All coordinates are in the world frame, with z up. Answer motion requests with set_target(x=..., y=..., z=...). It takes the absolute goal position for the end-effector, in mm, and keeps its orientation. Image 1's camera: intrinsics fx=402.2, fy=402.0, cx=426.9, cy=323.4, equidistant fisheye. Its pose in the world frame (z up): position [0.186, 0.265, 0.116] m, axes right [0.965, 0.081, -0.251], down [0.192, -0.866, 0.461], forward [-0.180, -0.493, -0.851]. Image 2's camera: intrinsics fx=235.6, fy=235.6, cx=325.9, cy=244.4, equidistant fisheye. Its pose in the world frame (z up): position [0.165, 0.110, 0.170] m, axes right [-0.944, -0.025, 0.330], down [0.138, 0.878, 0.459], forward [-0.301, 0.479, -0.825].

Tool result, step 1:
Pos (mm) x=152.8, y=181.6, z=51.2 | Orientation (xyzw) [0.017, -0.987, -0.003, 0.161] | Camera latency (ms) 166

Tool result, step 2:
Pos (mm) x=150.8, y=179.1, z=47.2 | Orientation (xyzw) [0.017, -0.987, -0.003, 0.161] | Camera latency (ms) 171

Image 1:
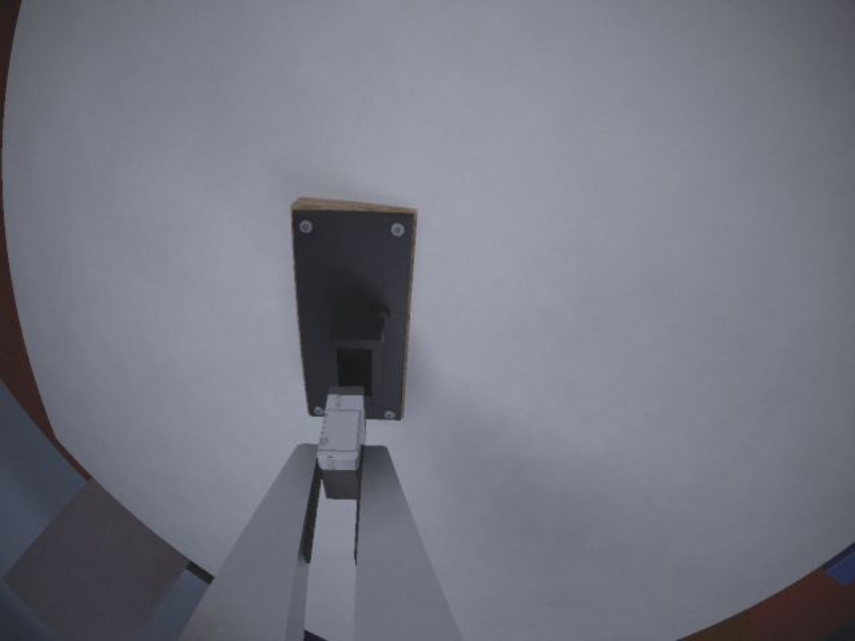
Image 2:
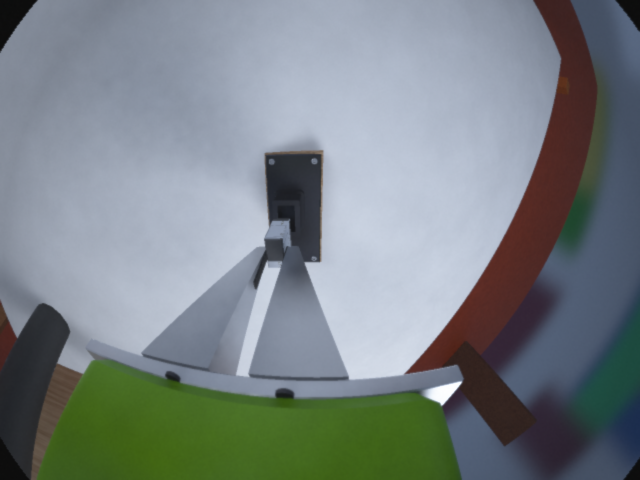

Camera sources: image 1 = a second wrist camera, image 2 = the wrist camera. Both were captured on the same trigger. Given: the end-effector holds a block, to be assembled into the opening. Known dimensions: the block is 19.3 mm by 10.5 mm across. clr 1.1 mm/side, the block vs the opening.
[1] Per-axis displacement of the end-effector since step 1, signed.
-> x=-2.0, y=-2.5, z=-4.0
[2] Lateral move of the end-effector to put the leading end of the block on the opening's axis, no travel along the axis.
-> set_target(x=150.9, y=178.4, z=47.2)
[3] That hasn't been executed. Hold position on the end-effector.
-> set_target(x=150.8, y=179.1, z=47.2)
